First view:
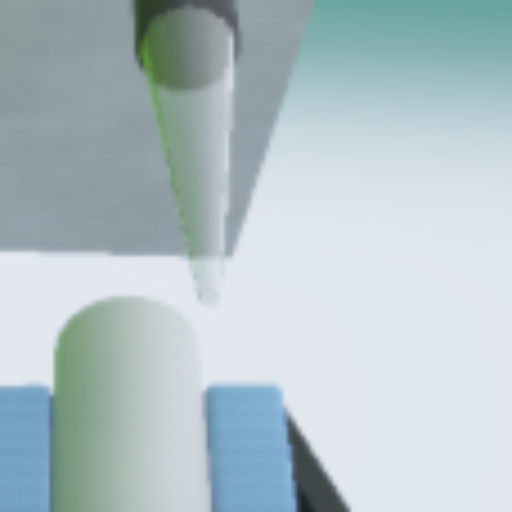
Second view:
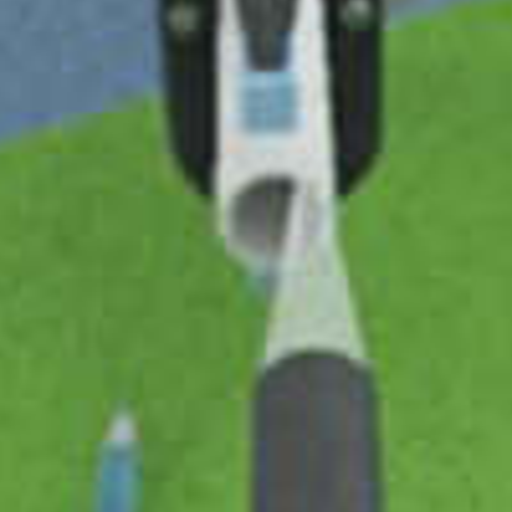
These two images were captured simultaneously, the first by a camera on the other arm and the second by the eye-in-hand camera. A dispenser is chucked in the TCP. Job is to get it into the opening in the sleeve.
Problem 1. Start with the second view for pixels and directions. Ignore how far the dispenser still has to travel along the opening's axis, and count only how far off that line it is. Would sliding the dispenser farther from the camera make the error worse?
No
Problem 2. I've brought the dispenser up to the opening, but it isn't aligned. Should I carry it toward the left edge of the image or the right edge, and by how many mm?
The left edge, 4.6 mm
